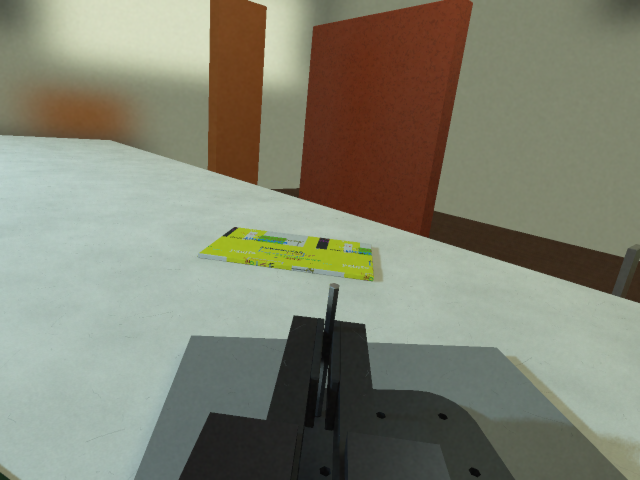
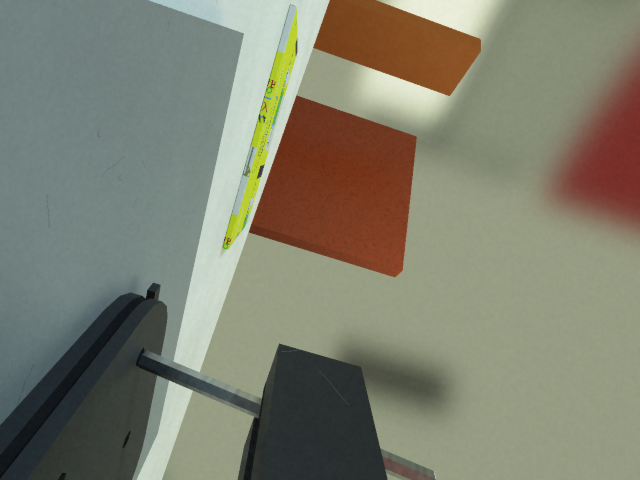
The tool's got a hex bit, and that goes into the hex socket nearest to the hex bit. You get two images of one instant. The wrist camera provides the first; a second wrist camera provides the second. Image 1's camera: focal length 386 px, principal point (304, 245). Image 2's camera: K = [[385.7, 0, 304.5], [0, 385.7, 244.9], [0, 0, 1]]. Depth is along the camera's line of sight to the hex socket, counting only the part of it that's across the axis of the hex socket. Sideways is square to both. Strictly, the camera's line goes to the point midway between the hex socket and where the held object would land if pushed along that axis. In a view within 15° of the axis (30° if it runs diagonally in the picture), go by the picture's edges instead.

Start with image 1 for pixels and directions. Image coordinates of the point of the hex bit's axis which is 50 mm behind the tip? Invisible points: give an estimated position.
(331, 306)
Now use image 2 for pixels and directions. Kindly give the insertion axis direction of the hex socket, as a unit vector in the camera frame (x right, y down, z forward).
[-0.95, -0.29, -0.08]
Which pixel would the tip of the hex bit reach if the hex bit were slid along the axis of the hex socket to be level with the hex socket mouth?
(139, 357)
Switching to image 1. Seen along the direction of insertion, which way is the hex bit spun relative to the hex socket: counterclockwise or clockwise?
It's spun clockwise.
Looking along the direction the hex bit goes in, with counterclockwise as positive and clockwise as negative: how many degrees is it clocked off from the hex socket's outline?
-10°
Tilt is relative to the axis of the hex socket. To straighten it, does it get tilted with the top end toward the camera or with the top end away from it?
Top away
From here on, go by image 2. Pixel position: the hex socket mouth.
(140, 357)
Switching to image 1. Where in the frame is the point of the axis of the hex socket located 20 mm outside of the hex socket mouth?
(322, 368)
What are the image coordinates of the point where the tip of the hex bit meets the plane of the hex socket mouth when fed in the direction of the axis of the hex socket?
(317, 414)
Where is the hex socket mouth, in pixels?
(316, 413)
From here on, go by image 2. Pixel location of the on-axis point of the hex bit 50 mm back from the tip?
(388, 462)
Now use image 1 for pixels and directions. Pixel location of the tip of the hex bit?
(317, 413)
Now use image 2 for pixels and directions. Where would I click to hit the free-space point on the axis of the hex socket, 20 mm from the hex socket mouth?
(240, 384)
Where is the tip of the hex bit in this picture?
(142, 358)
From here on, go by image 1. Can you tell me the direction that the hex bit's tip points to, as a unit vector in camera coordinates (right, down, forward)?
[-0.08, 0.88, 0.47]
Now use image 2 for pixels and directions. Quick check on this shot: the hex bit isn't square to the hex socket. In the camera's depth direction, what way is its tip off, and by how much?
Away from the camera, 9°
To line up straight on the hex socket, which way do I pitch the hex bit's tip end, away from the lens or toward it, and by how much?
Toward the lens, 9°
